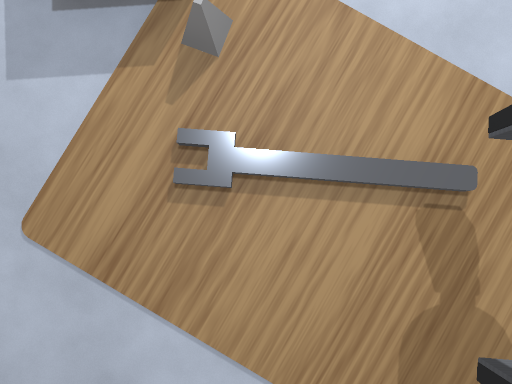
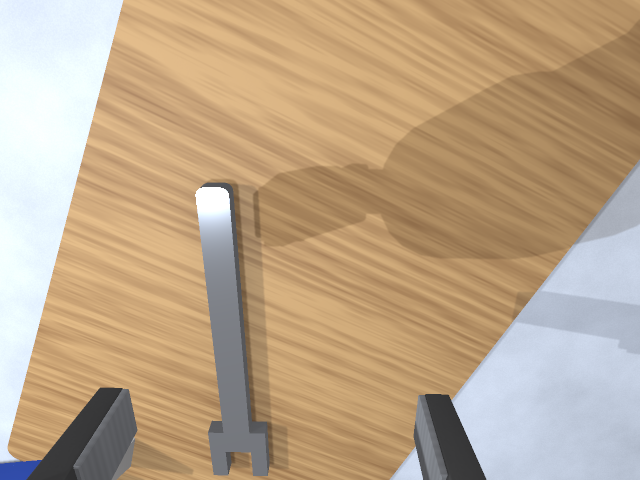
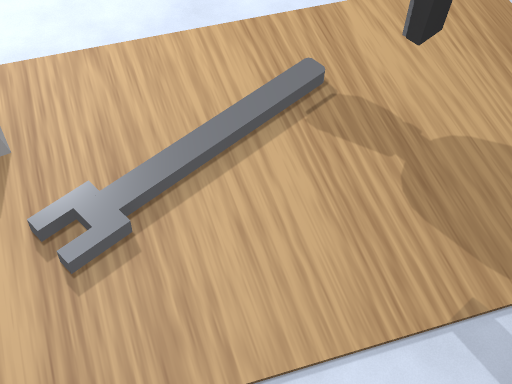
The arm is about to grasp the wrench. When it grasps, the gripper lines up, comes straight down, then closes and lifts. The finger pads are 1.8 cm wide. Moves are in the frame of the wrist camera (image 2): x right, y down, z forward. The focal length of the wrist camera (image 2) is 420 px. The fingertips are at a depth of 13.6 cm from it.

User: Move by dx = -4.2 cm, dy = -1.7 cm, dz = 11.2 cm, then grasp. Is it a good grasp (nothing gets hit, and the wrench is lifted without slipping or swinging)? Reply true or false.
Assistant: true

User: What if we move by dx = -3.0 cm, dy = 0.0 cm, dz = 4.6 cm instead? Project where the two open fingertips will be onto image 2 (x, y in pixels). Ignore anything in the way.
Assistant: (111, 366) and (321, 370)

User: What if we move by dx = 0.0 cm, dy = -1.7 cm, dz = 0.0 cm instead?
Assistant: (133, 356) and (415, 361)

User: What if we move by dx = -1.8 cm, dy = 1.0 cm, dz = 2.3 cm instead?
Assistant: (113, 410) and (353, 415)
